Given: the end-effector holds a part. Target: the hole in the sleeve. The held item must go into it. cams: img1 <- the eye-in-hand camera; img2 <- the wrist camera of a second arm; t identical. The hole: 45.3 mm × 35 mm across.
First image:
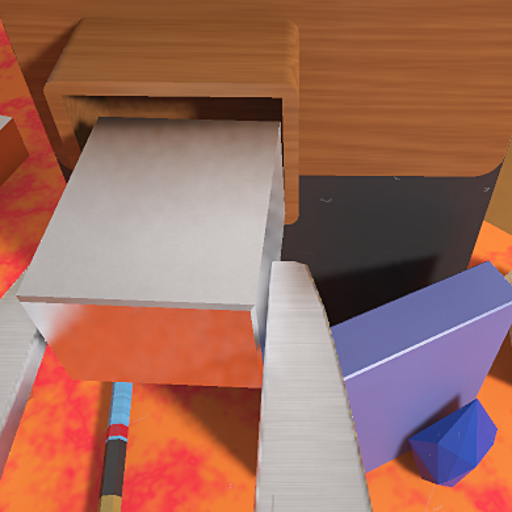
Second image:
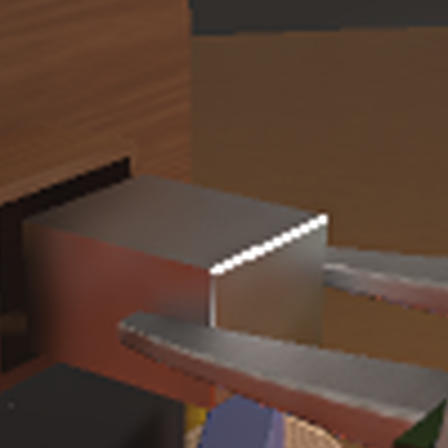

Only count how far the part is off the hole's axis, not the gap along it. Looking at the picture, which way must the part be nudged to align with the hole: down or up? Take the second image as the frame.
Down

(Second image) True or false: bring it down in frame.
True

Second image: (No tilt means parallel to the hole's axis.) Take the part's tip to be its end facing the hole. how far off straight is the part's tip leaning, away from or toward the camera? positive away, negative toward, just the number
+3°

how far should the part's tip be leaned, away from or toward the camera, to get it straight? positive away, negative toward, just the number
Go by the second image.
-3°

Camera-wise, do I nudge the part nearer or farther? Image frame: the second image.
nearer

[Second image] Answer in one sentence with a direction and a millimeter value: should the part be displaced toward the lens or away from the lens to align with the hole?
It should be displaced 3 mm toward the lens.

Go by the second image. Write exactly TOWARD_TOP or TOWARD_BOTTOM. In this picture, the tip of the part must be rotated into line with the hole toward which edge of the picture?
TOWARD_BOTTOM

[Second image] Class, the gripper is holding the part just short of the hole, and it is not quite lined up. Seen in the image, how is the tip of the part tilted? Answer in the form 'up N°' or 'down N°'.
up 3°
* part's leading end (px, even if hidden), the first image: (199, 166)
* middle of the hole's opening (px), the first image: (184, 161)
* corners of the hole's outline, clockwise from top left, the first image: (61, 95), (282, 97), (285, 215), (103, 214)
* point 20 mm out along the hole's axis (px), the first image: (170, 225)
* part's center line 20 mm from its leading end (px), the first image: (182, 232)
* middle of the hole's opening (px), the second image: (67, 261)
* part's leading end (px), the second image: (84, 258)
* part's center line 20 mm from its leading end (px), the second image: (160, 279)
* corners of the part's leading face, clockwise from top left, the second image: (21, 222), (139, 176), (140, 292), (27, 345)
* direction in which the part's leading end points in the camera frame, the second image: [-0.78, -0.28, 0.56]
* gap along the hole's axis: 2 mm
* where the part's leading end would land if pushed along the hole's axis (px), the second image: (78, 257)
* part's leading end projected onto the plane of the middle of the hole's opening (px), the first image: (200, 162)
